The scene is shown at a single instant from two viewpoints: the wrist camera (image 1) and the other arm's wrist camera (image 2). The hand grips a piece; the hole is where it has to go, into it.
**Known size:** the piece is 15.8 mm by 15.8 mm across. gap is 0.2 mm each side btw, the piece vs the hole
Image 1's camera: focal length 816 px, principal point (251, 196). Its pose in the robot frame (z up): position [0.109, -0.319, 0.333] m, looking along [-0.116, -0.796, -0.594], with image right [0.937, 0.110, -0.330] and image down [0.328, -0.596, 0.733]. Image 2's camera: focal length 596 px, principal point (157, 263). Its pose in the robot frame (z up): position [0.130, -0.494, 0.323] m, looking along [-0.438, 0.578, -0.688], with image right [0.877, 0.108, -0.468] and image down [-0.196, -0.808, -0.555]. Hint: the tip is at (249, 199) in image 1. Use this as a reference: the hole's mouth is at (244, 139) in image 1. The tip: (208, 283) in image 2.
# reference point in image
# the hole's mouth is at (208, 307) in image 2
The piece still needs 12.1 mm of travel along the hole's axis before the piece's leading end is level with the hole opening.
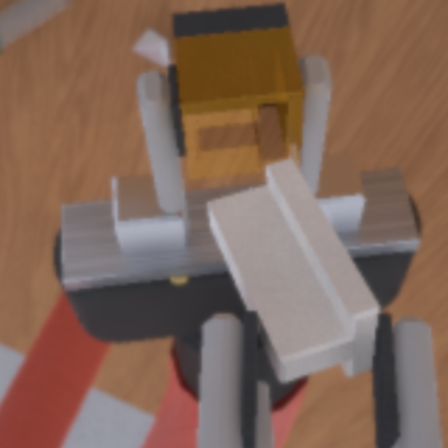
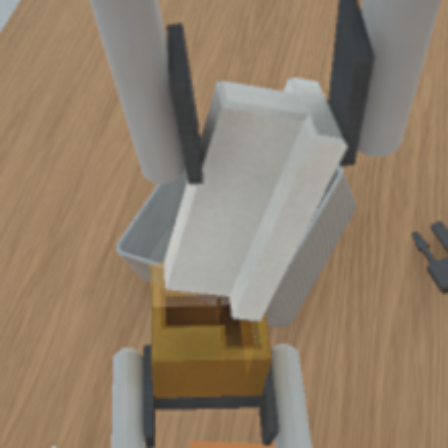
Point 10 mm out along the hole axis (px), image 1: (251, 181)
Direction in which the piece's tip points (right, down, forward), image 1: [-0.34, -0.65, 0.68]
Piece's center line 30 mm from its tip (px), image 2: (263, 137)
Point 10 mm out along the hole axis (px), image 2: (210, 277)
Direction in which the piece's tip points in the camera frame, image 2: [-0.20, 0.70, 0.69]
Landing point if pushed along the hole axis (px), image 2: (205, 318)
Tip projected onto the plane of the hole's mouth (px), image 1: (241, 148)
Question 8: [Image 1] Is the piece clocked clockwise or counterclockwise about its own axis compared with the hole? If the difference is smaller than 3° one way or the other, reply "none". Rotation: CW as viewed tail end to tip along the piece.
none
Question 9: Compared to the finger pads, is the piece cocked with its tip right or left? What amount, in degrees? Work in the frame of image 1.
Left, 21°
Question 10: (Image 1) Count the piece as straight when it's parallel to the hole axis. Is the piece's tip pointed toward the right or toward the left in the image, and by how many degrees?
Toward the left, 13°
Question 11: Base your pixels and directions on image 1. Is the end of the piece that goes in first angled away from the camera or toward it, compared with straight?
away
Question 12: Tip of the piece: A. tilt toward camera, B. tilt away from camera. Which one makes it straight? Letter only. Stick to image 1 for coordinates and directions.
A
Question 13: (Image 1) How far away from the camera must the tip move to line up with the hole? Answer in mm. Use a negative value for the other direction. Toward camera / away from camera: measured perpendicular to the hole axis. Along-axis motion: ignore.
-2.5
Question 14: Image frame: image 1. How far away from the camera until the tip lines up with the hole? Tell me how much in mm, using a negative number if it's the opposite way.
-2.5
